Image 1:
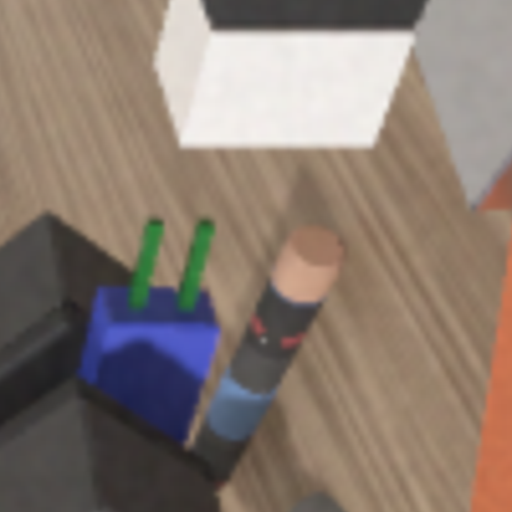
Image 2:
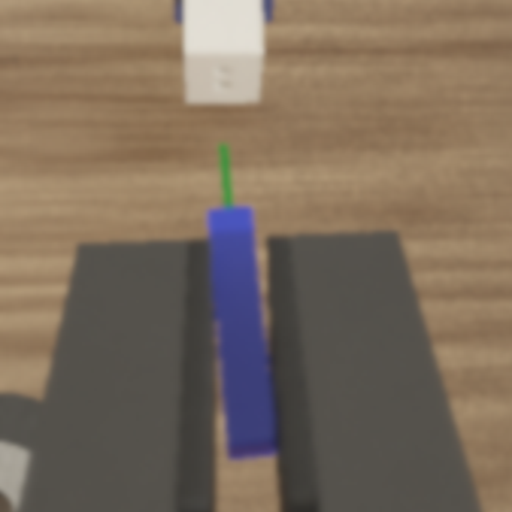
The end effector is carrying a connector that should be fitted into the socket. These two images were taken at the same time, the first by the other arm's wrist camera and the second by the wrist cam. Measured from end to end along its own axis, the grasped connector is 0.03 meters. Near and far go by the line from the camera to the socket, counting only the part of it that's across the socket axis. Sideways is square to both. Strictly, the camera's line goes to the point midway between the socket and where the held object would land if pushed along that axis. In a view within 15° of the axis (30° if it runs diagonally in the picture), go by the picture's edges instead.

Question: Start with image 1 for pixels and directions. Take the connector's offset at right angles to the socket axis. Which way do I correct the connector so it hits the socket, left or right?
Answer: right

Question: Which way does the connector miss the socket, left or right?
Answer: left

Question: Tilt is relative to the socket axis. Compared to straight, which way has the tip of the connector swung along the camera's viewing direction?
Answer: Away from the camera
